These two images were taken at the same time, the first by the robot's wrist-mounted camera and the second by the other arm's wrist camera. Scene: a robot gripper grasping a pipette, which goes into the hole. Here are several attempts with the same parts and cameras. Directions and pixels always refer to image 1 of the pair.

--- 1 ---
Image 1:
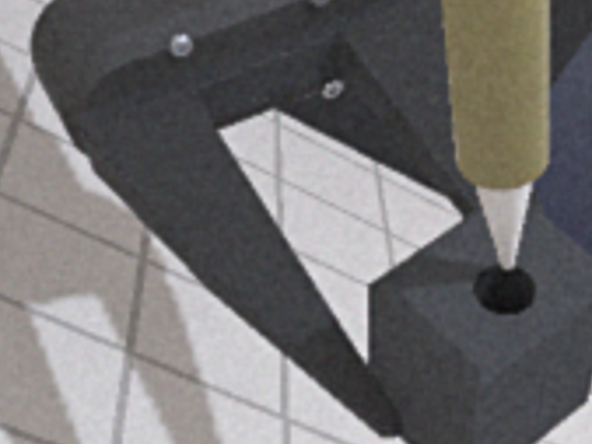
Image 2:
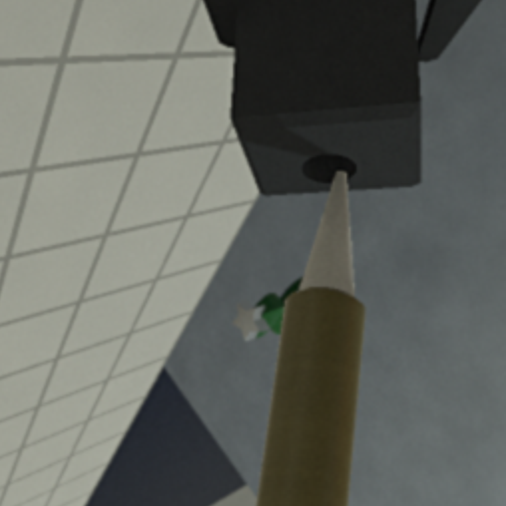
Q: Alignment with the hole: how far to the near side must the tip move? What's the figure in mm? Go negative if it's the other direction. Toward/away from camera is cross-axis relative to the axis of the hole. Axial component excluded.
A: +3.3
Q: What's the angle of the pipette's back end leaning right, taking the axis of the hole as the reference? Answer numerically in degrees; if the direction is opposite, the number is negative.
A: -7
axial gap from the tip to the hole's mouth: 2.6 mm

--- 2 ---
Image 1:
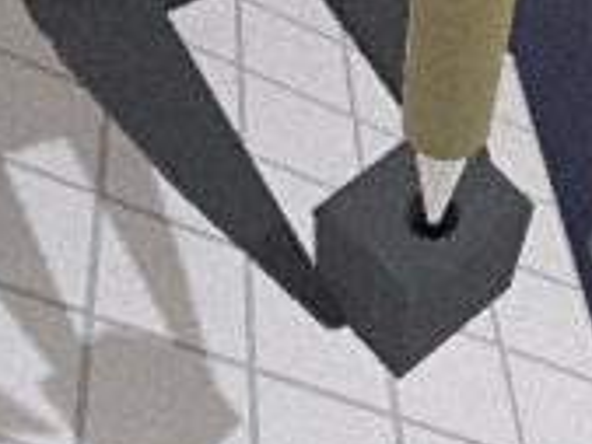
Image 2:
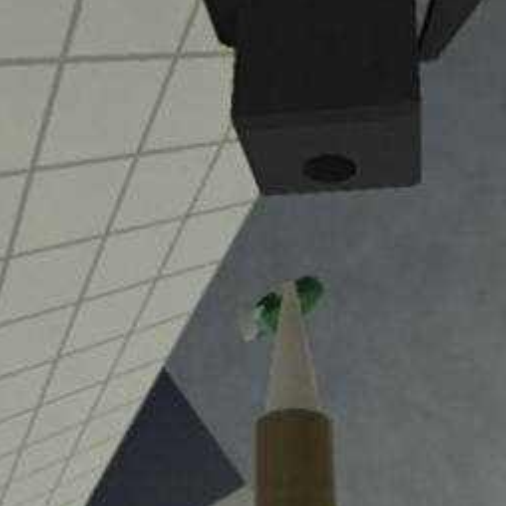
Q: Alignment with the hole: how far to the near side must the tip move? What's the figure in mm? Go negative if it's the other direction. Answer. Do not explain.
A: -10.7
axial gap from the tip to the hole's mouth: 20.1 mm

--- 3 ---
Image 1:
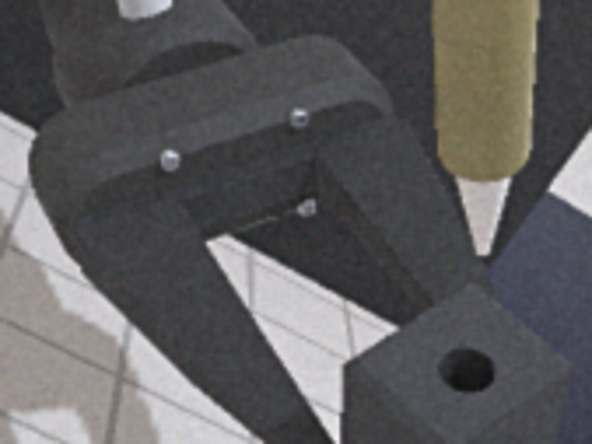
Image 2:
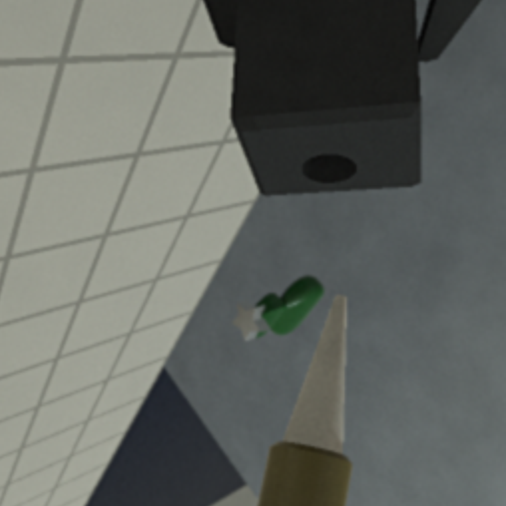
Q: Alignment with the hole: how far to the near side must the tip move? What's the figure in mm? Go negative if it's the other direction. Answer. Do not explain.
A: +3.4
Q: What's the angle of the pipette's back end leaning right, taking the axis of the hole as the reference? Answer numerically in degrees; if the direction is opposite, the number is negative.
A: -4
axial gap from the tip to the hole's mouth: 26.9 mm

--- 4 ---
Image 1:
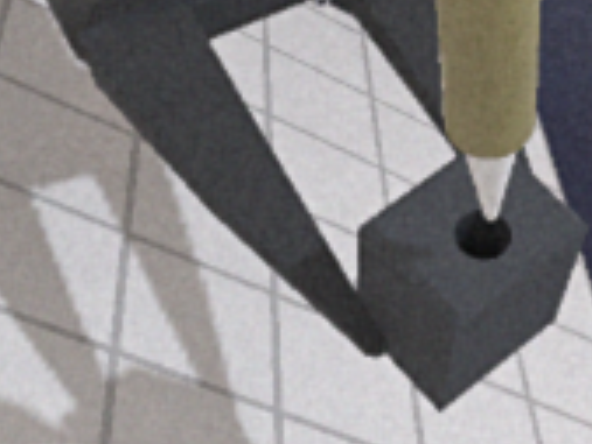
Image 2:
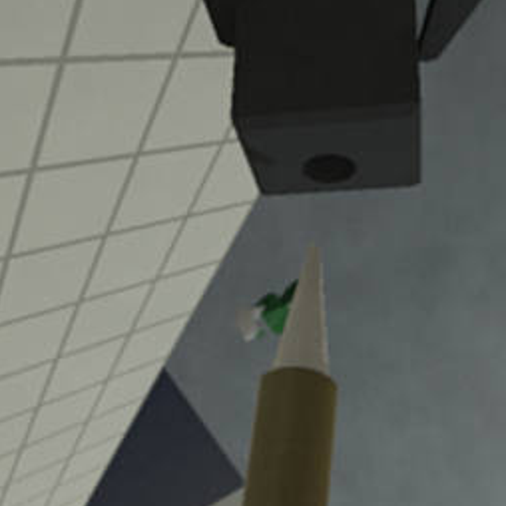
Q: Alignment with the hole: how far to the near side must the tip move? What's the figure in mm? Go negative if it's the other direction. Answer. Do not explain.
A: -4.2
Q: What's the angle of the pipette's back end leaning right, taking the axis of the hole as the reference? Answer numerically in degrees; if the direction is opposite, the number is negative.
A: -7
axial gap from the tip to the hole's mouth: 14.4 mm

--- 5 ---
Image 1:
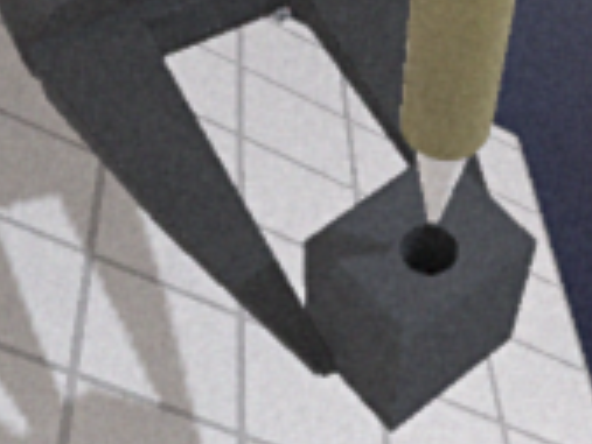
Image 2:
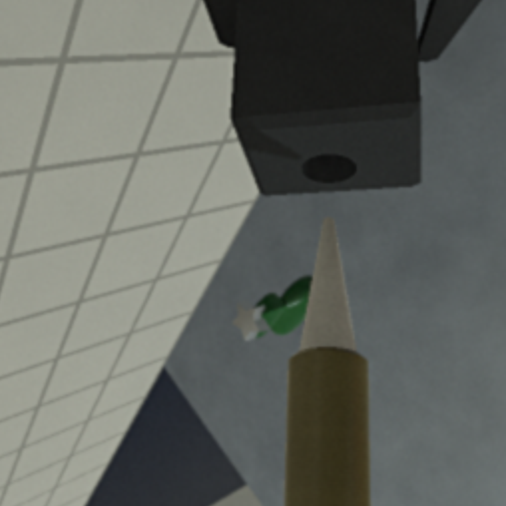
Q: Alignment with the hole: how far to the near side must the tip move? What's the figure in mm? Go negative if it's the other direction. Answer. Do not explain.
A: 0.0
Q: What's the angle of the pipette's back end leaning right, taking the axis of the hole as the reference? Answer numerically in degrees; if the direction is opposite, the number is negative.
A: 0
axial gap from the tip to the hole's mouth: 10.8 mm
